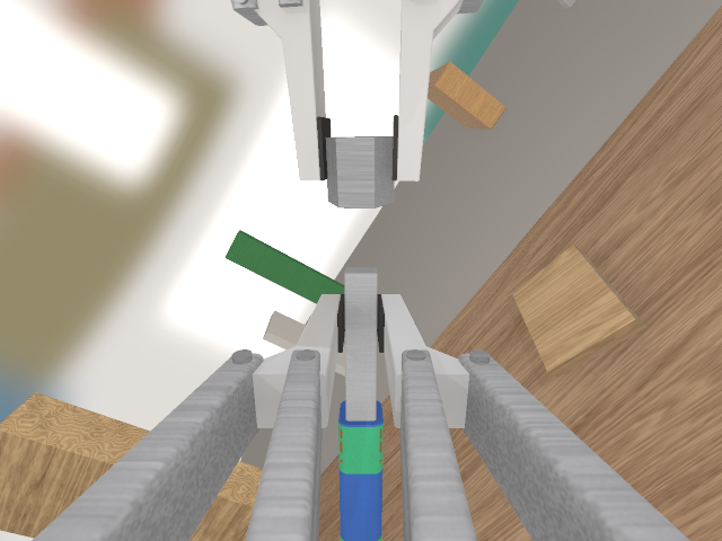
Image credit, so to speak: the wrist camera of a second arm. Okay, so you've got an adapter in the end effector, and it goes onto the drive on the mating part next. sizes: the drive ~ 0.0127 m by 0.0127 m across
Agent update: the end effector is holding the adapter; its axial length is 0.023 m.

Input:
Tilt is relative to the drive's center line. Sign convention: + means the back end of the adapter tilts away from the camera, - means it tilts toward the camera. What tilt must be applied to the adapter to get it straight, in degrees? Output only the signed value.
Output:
+11
